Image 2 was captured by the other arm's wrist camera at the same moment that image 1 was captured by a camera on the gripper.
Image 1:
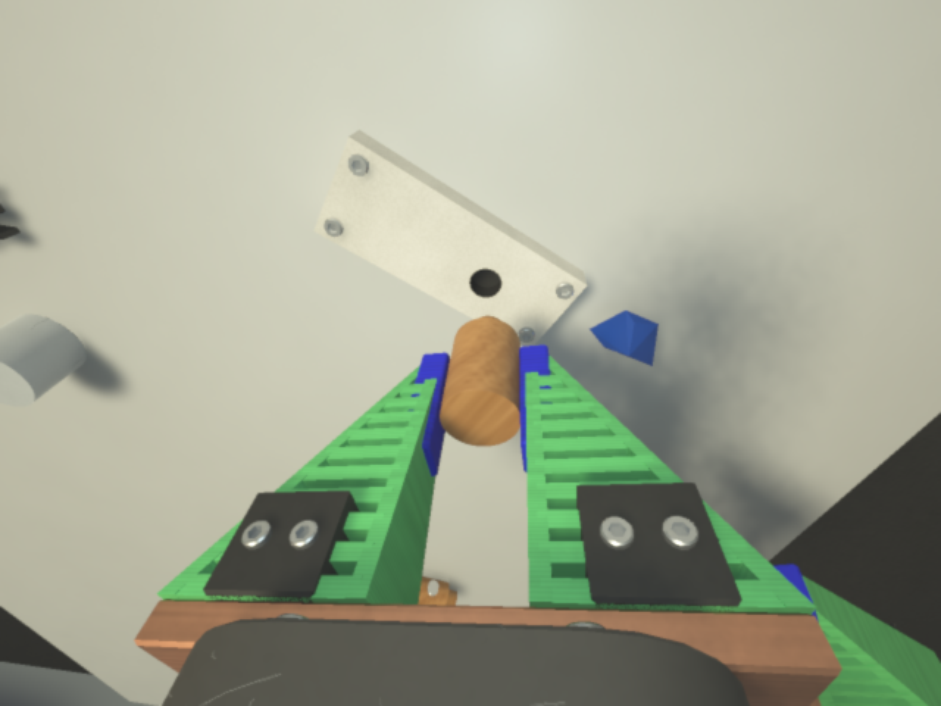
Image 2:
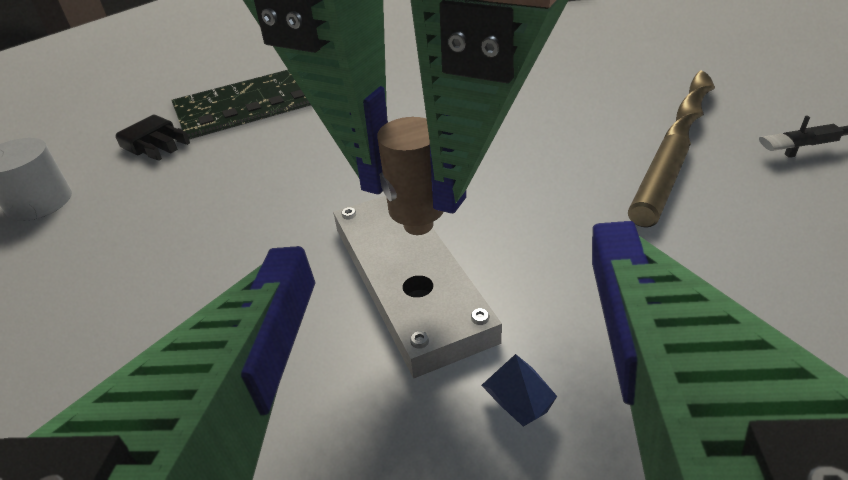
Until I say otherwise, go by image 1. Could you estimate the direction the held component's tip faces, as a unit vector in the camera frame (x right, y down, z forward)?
[0.08, -0.62, 0.78]
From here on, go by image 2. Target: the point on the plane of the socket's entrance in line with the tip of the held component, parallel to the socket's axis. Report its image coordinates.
(424,287)
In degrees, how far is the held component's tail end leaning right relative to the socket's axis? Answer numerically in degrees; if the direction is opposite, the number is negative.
-0.6
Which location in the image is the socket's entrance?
(417,286)
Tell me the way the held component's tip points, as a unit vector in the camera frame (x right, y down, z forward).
[0.08, 0.75, 0.66]
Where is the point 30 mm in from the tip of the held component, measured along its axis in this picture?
(410,149)
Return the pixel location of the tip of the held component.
(418,225)
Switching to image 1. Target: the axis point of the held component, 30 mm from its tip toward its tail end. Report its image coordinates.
(481,401)
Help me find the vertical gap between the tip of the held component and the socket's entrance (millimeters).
29.3 mm
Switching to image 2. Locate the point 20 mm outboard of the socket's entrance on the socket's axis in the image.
(413,245)
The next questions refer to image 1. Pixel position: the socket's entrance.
(485,283)
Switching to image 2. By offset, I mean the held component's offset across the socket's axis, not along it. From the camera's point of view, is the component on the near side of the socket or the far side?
The near side.
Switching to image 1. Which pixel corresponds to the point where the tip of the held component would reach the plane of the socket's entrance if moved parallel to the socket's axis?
(492,282)
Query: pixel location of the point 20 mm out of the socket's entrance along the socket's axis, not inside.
(481,314)
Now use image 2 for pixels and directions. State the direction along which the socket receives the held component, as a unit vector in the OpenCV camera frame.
[0.07, 0.76, 0.65]
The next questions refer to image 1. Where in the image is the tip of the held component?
(488,329)
